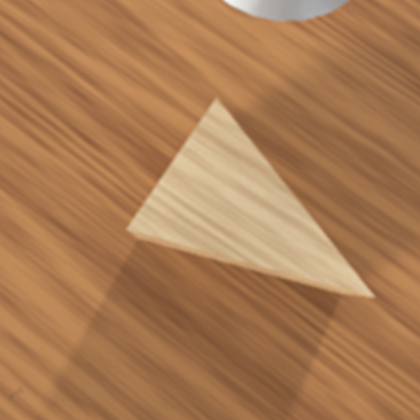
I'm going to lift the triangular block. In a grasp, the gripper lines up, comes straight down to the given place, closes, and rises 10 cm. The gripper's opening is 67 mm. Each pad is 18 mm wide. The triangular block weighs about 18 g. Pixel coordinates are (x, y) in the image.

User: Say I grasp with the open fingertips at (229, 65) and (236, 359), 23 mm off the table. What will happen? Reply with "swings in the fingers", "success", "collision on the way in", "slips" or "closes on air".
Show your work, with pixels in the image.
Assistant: Way in: clear.
The fingers overlap it by 12 mm from their tips.
Width at the pads: 37 mm
Once gripped, the pads press on it about 5° from head-on.
Weight: about 18 g
Center of mass: (233, 212), 5 mm horizontally from the middle of where it's gripped
The pads can hold that.
Answer: success
